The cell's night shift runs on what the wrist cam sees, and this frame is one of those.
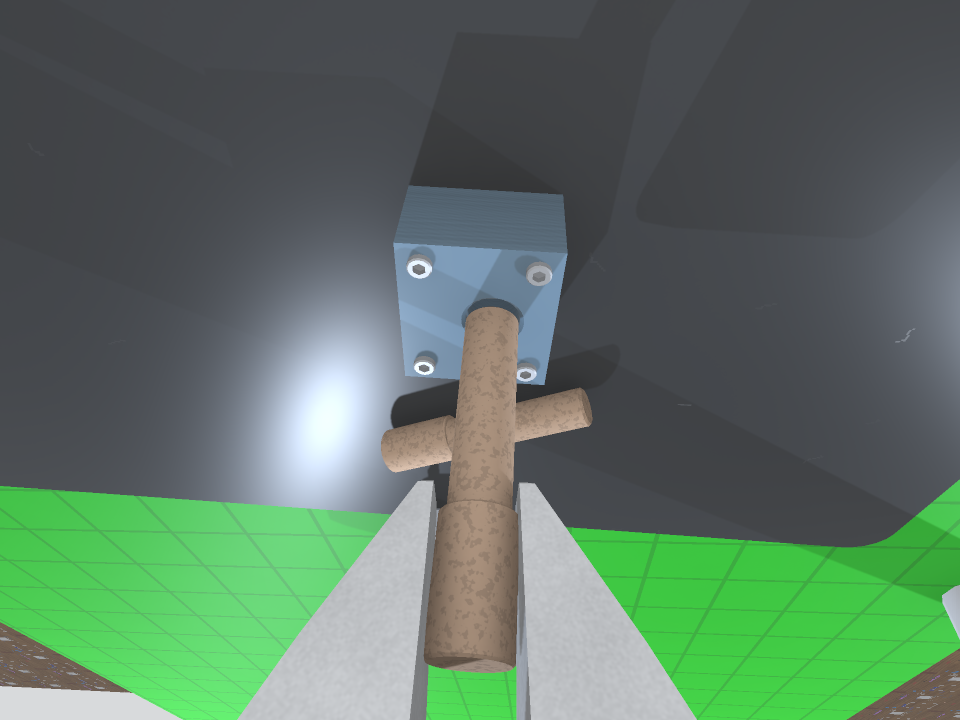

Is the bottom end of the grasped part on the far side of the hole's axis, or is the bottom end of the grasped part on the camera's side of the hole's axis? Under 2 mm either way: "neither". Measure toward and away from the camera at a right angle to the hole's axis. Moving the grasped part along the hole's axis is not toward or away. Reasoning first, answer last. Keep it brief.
Tip at [492, 321], hole at [492, 321]
Gap along the axis ≈ 0.8 mm
Pushed straight in, it lands at [492, 319]
Its miss has a component of 2.2 px towards the camera
Scale that way ≈ 3.03 px/mm
Offset = 2.2 / 3.03 = 0.7 mm
Answer: neither
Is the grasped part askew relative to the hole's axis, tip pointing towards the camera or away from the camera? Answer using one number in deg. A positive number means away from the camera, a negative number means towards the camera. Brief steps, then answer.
Tip at [492, 321]
50 mm back along its center line: [478, 527]
If it were straight, that would be at [480, 514]
The difference has a component of 15.4 px away from the camera
At about 2.6 px/mm, that's 15.4 / 2.6 = 5.9 mm
Its rear end leans asin(5.9 / 50) = 7° that way, so its tip points towards the camera
Answer: -7
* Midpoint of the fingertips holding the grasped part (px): [476, 493]
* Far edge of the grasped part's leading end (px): [491, 335]
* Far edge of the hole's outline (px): [491, 340]
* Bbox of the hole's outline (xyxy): [465, 301, 520, 340]
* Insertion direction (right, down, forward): [0.06, -0.72, 0.69]
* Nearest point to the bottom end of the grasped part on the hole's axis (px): [492, 323]
